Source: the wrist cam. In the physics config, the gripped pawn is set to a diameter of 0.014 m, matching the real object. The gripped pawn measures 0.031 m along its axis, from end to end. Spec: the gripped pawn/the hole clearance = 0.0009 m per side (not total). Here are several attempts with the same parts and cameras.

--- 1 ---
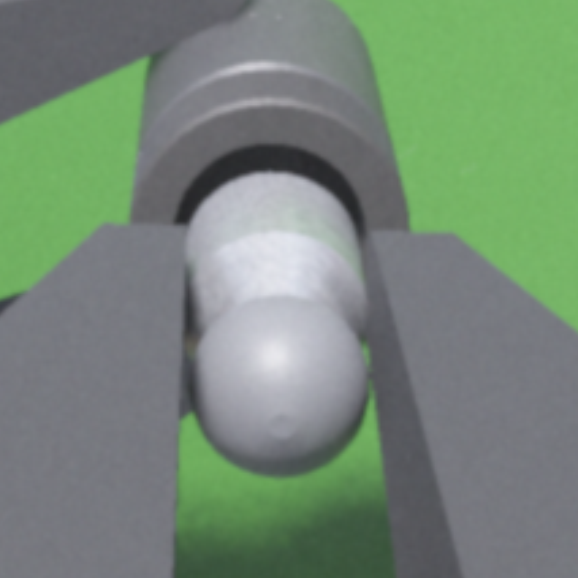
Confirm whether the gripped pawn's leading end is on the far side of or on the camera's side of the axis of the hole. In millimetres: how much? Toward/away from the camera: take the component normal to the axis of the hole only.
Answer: 0 mm
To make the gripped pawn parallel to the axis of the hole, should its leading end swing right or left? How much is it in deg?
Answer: 0°
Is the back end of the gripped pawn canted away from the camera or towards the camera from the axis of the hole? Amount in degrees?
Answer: 0°
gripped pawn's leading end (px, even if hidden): [270, 253]
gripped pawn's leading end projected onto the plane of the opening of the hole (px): [269, 234]

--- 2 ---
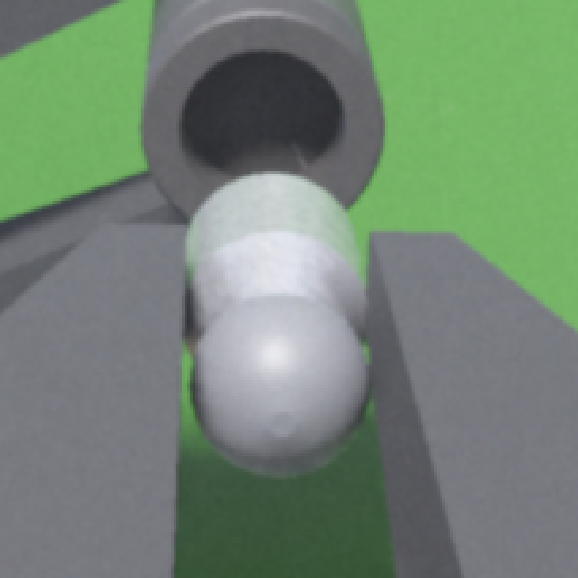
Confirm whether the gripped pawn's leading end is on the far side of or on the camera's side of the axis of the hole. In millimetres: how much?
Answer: 0 mm
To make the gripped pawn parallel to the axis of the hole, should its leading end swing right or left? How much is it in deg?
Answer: 0°
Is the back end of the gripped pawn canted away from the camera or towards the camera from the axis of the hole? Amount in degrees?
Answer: 0°
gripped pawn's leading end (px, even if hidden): [270, 254]
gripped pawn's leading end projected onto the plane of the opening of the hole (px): [262, 130]
